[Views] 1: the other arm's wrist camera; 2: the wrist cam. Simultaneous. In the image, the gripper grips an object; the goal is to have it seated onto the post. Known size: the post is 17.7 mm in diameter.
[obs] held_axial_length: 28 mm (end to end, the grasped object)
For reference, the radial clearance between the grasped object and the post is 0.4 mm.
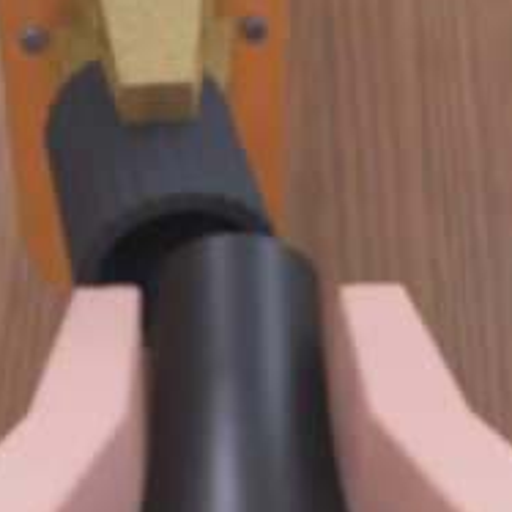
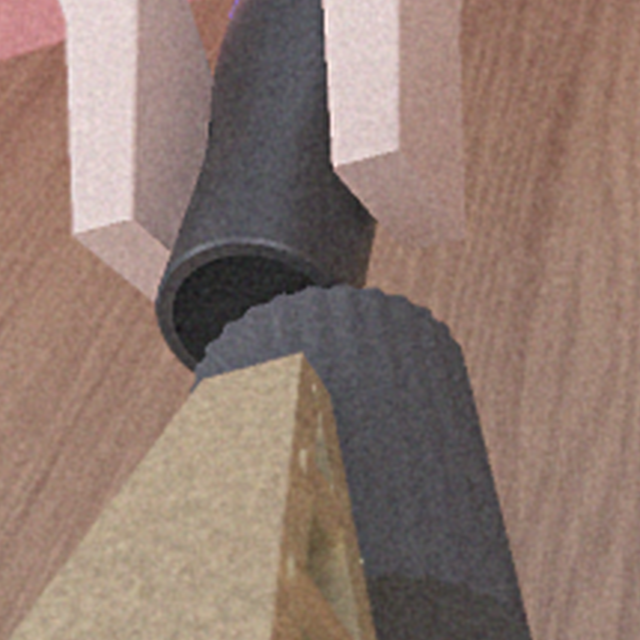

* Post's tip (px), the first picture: (235, 286)
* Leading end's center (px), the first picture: (179, 275)
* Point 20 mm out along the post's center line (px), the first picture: (231, 150)
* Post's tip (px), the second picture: (254, 322)
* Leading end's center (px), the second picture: (329, 389)
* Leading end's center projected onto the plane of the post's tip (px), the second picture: (338, 347)
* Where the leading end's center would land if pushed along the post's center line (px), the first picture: (178, 314)
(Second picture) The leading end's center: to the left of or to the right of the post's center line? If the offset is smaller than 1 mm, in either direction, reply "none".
Right
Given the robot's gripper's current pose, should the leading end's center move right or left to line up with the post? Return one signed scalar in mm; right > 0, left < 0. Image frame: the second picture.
-7.6
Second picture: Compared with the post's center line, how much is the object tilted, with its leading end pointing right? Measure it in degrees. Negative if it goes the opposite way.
-14
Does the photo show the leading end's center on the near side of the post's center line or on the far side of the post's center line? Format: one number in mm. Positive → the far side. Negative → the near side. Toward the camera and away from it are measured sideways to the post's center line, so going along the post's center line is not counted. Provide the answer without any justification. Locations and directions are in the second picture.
0.6
